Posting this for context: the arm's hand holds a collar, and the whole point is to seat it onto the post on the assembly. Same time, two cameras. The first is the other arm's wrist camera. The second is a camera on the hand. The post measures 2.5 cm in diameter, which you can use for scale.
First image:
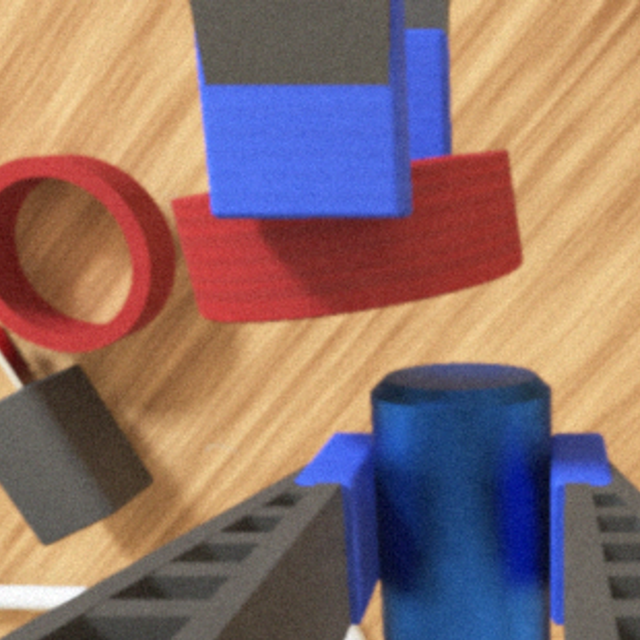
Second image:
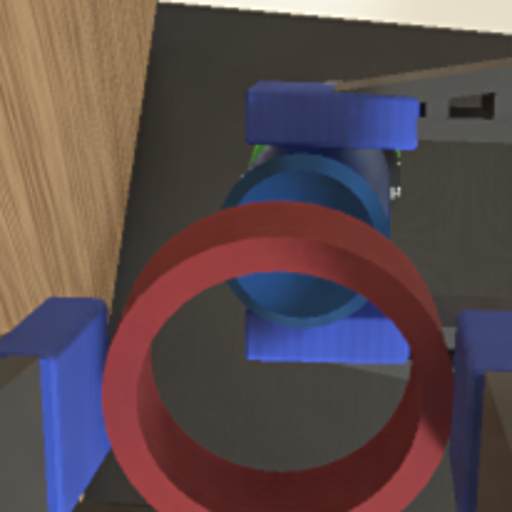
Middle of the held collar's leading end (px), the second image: (281, 357)

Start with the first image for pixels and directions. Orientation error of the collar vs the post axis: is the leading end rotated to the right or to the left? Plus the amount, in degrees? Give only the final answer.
Right, 8°

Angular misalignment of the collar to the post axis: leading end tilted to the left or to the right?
Right
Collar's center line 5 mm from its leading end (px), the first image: (357, 248)

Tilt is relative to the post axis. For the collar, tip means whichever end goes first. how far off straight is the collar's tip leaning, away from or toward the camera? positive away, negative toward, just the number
+3°
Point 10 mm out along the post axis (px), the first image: (459, 301)

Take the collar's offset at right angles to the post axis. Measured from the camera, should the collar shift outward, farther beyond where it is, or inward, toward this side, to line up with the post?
Inward

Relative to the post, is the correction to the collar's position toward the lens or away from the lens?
Toward the lens
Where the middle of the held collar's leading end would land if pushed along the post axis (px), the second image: (288, 333)
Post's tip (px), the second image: (301, 245)

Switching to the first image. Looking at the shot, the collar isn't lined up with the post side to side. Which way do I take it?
Right

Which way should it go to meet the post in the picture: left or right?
Right
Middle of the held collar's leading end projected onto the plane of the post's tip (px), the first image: (369, 372)
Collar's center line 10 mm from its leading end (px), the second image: (280, 389)
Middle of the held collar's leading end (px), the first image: (365, 285)
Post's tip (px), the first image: (461, 375)
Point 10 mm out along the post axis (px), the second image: (296, 260)

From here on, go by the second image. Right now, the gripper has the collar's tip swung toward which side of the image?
Left

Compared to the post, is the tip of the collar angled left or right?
Left.
